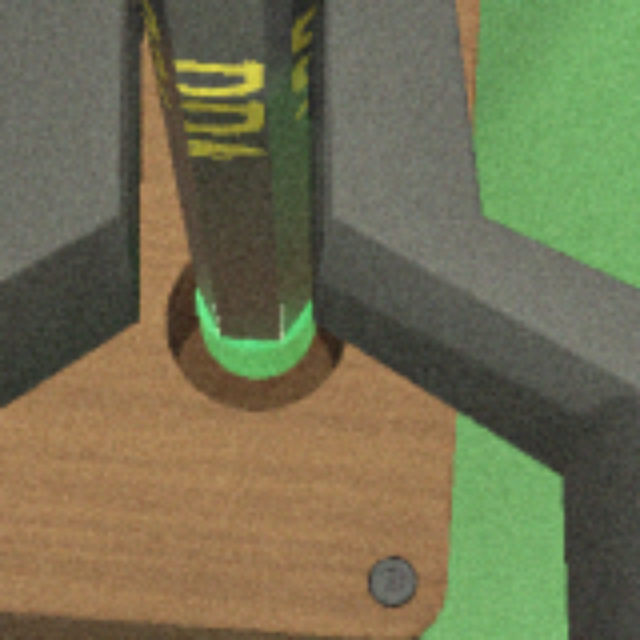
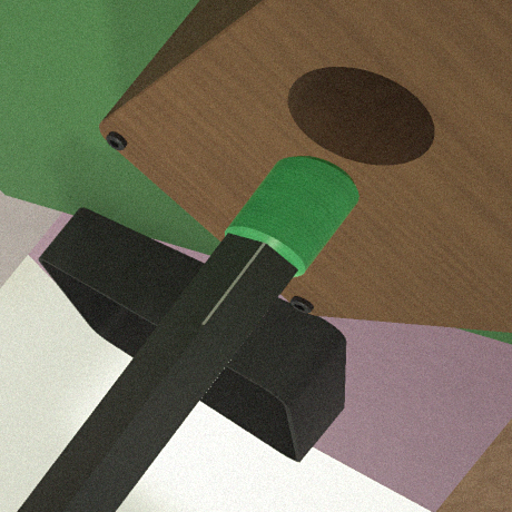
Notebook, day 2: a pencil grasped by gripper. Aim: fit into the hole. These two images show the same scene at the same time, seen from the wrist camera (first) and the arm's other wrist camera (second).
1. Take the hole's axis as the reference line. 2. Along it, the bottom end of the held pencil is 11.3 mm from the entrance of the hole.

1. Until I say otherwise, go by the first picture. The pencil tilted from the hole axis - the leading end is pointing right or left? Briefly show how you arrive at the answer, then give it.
Leading end at (258, 325)
50 mm back along its center line: (243, 161)
If it were straight, that would be at (268, 163)
The difference has a component of 25.3 px left
At about 13.56 px/mm, that's 25.3 / 13.56 = 1.9 mm
Its rear end leans asin(1.9 / 50) = 2° that way, so its leading end points right
Answer: Right
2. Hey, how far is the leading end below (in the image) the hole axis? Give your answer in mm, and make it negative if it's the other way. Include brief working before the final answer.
Leading end at (258, 325), hole at (257, 320)
Gap along the axis ≈ 11.3 mm
Pushed straight in, it lands at (257, 352)
Its miss has a component of 31.6 px down in the image
Scale that way ≈ 9.59 px/mm
Offset = 31.6 / 9.59 = 3.3 mm
Answer: 3.3
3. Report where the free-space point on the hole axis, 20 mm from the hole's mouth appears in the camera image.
(260, 268)
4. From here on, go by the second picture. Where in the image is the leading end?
(319, 177)
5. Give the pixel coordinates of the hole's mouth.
(355, 118)
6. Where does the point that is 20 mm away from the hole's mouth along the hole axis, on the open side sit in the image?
(262, 232)
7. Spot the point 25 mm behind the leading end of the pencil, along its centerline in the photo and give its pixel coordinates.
(204, 330)
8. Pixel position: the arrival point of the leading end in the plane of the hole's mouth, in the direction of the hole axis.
(373, 110)
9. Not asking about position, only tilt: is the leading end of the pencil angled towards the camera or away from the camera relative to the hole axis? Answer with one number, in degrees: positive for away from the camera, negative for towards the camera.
-1
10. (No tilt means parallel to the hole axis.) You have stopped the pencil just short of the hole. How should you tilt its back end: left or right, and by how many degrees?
Left, 2°
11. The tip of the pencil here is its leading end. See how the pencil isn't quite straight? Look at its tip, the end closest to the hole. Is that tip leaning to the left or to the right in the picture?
Left
